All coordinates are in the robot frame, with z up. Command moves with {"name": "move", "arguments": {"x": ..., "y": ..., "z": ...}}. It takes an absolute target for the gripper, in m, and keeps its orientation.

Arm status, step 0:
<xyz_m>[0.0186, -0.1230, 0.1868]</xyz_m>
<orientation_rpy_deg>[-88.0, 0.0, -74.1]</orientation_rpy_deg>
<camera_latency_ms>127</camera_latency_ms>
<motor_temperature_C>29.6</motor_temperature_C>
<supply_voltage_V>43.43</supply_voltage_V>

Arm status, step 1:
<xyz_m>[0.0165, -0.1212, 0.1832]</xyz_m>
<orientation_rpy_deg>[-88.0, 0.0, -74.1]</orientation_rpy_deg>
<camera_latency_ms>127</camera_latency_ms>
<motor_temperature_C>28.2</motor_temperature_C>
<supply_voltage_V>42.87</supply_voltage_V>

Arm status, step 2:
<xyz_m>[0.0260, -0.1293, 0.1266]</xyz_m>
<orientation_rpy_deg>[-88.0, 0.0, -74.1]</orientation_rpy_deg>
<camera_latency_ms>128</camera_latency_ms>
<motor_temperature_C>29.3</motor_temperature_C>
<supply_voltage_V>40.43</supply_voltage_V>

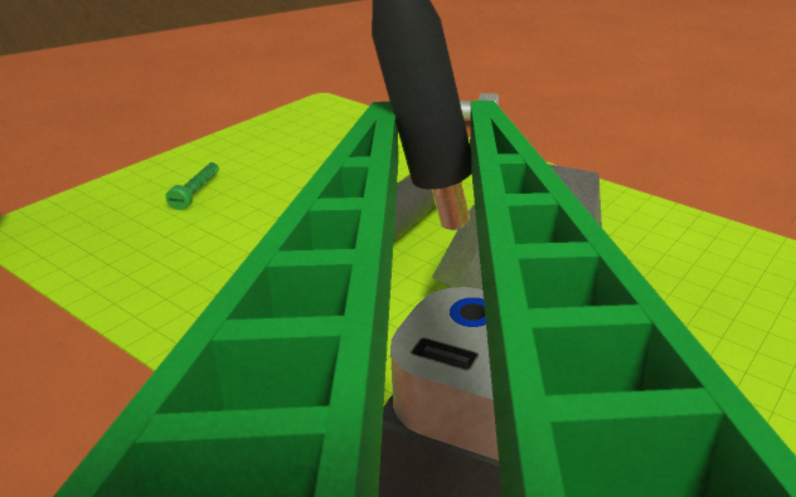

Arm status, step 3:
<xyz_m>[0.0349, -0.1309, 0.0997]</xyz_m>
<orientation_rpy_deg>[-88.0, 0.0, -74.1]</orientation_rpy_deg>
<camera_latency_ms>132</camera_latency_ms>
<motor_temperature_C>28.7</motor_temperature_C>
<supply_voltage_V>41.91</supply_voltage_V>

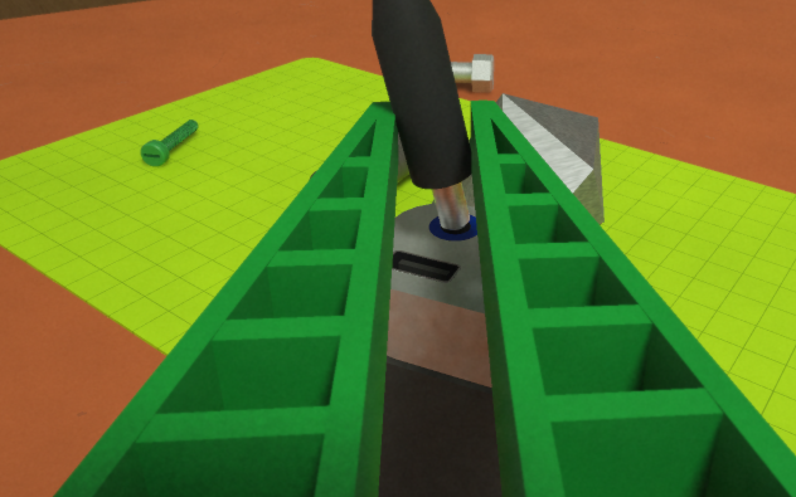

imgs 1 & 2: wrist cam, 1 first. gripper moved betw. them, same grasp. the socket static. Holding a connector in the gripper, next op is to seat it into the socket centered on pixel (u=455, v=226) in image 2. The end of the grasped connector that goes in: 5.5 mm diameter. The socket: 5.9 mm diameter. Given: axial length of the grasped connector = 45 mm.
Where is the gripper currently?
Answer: [0.0349, -0.1309, 0.0997]
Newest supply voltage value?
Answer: 41.91 V
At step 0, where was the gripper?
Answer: [0.0186, -0.1230, 0.1868]
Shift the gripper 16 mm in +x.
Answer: {"name": "move", "arguments": {"x": 0.0509, "y": -0.1309, "z": 0.0997}}
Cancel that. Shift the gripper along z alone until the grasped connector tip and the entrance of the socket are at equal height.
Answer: {"name": "move", "arguments": {"x": 0.0349, "y": -0.1309, "z": 0.0951}}
